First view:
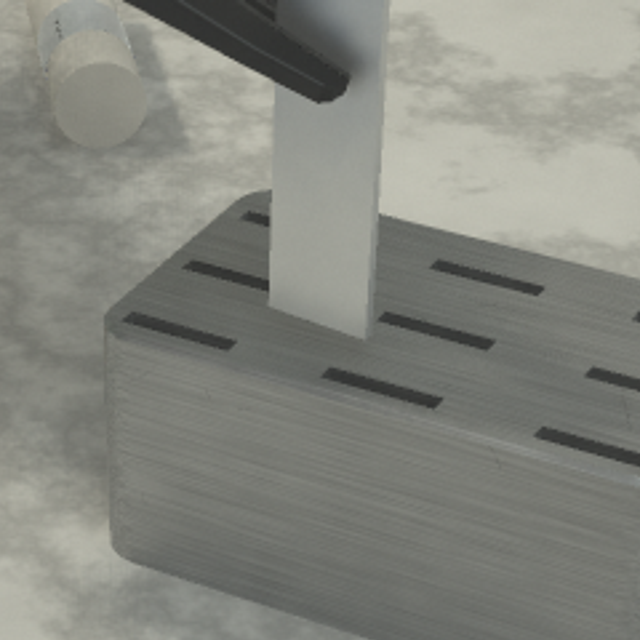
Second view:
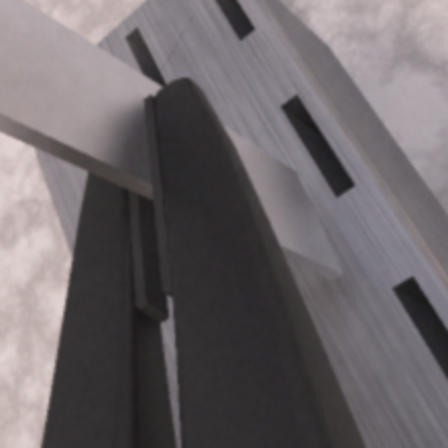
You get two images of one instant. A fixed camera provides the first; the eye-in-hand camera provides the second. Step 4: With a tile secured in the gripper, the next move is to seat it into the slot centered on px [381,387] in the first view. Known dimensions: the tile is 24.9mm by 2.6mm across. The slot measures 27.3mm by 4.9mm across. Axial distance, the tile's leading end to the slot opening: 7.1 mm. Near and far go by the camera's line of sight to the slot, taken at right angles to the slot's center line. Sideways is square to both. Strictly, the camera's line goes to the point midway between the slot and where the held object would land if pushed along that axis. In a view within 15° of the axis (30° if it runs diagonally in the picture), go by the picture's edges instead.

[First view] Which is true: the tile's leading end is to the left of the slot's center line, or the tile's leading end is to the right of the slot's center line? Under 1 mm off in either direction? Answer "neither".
Left

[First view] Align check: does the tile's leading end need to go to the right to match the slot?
Yes

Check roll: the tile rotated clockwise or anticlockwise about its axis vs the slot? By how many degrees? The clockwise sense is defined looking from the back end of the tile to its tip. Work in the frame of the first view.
5° clockwise

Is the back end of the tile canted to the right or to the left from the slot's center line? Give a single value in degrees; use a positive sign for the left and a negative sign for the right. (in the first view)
-1

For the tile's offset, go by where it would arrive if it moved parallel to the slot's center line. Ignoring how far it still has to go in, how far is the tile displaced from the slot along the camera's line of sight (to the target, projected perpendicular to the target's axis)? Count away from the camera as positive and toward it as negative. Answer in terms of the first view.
+15 mm

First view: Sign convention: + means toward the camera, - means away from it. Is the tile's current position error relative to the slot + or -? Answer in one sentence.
The error is -.

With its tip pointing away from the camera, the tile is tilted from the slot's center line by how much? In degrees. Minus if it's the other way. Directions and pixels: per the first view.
0
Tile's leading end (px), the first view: [319, 321]
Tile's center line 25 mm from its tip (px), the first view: [323, 218]
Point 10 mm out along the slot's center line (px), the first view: [383, 347]
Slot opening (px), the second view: [316, 144]
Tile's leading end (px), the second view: [314, 224]
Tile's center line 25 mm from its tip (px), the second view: [256, 192]
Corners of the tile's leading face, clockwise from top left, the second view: [286, 177], [297, 172], [344, 274], [332, 280]
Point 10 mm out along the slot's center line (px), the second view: [296, 130]
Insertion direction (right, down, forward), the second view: [0.64, 0.30, 0.71]
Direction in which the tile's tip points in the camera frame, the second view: [0.64, 0.31, 0.70]
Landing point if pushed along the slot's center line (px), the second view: [328, 231]
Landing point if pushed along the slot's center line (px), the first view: [318, 349]
